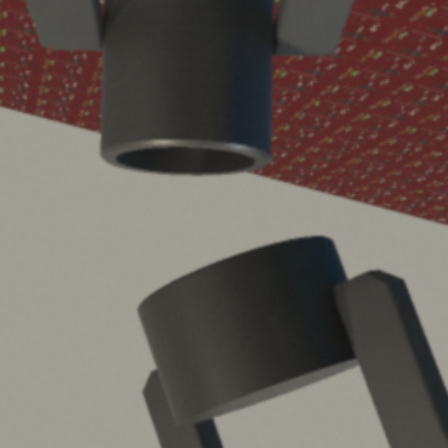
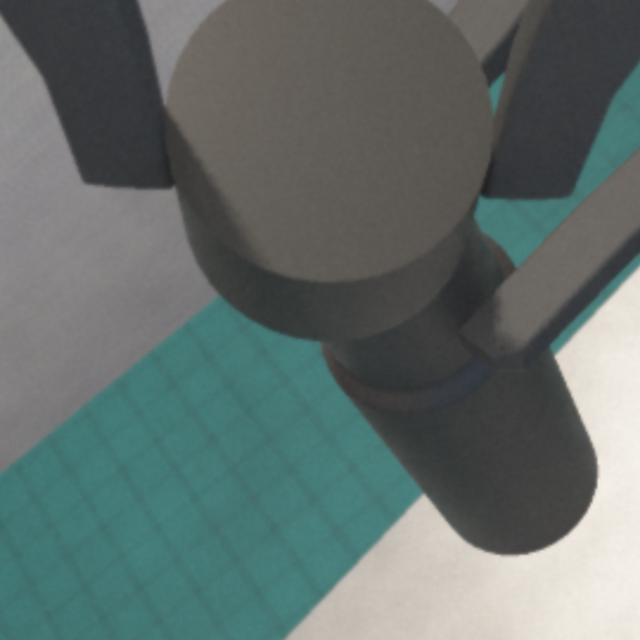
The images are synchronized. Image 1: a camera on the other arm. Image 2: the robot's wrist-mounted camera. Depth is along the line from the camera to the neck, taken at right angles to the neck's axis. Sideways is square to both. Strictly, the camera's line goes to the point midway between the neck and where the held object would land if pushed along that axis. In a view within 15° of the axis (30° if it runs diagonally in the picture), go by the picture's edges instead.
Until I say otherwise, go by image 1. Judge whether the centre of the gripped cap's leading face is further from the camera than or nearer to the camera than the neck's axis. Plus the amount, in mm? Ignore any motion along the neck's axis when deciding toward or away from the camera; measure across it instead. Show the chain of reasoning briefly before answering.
Image 1: leading end at x=234, y=275, neck at x=185, y=161
Image 2: leading end at x=327, y=201, neck at x=355, y=209
Let g be the gap along the axis, d the offset away from image 1's camera, and s the offset to the right in image 1
s ≈ 5.9 mm
In image 1 it looks 13.1 mm out along the axis: 0.98 g + 0.19 d = 13.1
In image 2 it looks -1.6 mm across the axis (right is positive): -0.94 d + 0.35 s = -1.6
Solving: g = 12.6 mm, d = 3.9 mm
So: Further, 3.9 mm
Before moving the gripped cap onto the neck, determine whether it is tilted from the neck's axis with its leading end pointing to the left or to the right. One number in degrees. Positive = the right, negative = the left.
-20
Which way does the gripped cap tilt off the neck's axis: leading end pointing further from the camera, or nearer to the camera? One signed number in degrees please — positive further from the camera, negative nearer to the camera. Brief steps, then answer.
If it were straight, the gripped cap would be seen about 86° from end-on
It's seen about 80° from end-on
Its back end leans 86 - 80 = 6° nearer to the camera, so its leading end points further from the camera
So: 6
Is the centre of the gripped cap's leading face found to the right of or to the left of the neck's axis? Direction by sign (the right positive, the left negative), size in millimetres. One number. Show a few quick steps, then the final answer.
Leading end at x=234, y=275, neck at x=185, y=161
Gap along the axis ≈ 12.6 mm
Pushed straight on, it lands at x=236, y=168
Its miss has a component of 51.4 px to the right
Scale that way ≈ 8.69 px/mm
Offset = 51.4 / 8.69 = 5.9 mm
So: 5.9
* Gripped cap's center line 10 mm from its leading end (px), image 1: x=263, y=355
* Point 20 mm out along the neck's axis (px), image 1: x=181, y=337
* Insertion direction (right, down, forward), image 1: [0.02, -1.00, 0.02]
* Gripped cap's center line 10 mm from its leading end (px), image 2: x=328, y=148
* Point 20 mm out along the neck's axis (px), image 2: x=277, y=80
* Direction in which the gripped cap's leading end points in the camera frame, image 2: [-0.03, 0.10, 0.99]
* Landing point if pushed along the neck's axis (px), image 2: x=373, y=273
